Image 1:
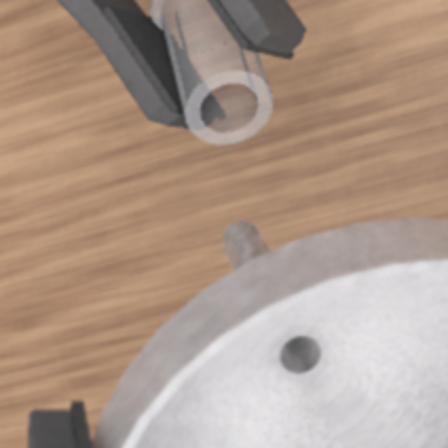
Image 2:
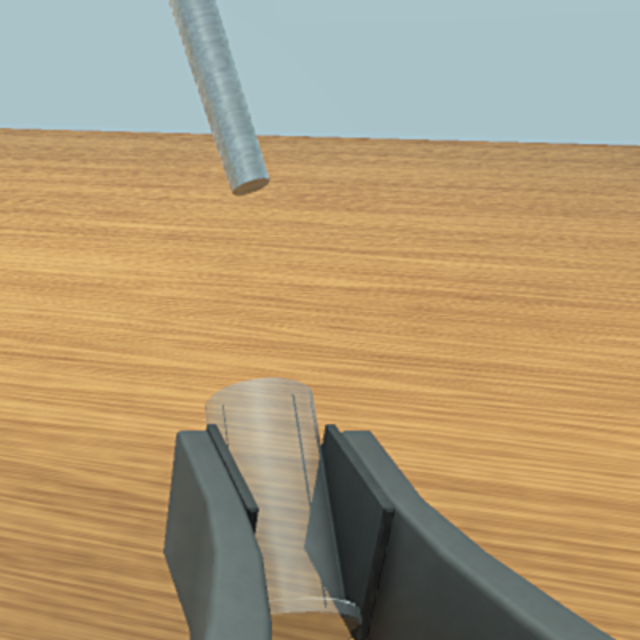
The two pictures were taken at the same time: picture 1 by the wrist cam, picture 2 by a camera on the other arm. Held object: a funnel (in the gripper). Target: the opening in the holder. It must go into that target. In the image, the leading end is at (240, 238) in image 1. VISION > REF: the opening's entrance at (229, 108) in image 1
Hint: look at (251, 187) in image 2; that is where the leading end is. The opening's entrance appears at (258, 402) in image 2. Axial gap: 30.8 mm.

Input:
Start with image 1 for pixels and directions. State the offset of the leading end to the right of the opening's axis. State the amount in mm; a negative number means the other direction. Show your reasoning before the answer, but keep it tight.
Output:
Leading end at (240, 238), opening at (229, 108)
Gap along the axis ≈ 30.8 mm
Pushed straight in, it lands at (205, 107)
Its miss has a component of 22.2 px left
Scale that way ≈ 6.9 px/mm
Offset = 22.2 / 6.9 = 3.2 mm
So: -3.2
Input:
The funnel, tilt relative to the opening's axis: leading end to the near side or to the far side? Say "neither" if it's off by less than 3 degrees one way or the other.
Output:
Far side
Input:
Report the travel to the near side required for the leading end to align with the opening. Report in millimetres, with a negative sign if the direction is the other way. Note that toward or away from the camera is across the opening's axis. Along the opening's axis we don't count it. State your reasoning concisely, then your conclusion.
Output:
Image 1: leading end at (240, 238), opening at (229, 108)
Image 2: leading end at (251, 187), opening at (258, 402)
Let g be the gap along the axis, d the offset away from image 1's camera, and s the offset to the right in image 1
s ≈ -3.2 mm
In image 1 it looks 17.0 mm out along the axis: 0.59 g + 0.81 d + 0.01 s = 17.0
In image 2 it looks 28.6 mm out along the axis: 0.9 g - 0.43 d - 0.09 s = 28.6
Solving: g = 30.8 mm, d = -1.4 mm
So: -1.4
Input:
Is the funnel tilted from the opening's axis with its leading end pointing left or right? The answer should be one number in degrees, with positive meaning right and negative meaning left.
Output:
-5
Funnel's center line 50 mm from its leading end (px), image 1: (324, 401)
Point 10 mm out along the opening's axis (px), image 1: (240, 148)
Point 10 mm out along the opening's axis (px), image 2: (248, 332)
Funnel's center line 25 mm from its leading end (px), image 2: (198, 21)
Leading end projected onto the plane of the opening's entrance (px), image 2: (281, 392)
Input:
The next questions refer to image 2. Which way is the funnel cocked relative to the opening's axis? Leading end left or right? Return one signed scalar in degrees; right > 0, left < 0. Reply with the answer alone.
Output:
8
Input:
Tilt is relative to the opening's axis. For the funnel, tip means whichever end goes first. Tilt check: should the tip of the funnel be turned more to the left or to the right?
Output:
left
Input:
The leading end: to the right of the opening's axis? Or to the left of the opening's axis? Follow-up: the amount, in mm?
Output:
Right, 2.9 mm
